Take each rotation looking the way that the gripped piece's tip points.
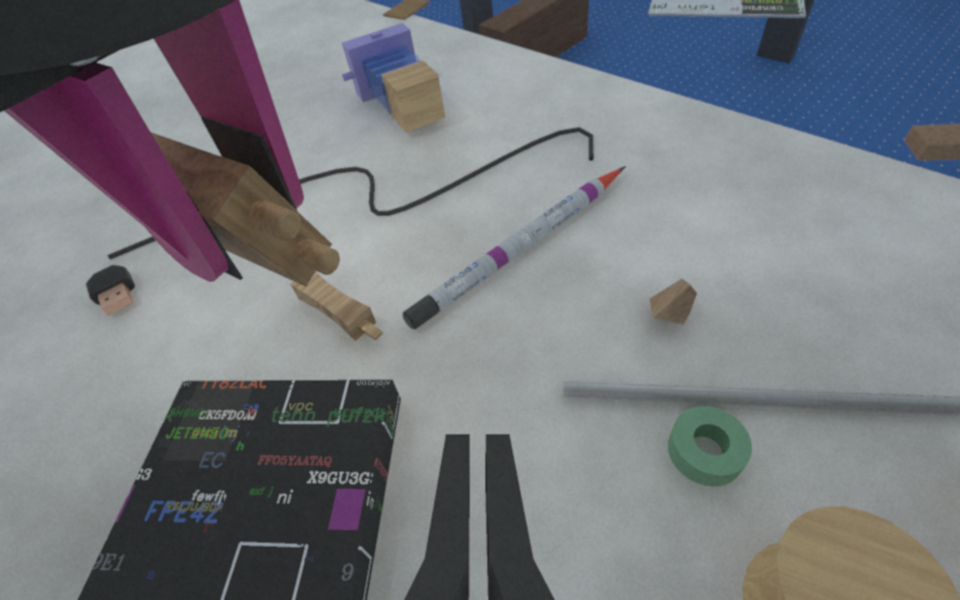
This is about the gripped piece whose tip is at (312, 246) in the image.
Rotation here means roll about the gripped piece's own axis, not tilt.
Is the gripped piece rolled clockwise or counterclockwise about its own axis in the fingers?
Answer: clockwise
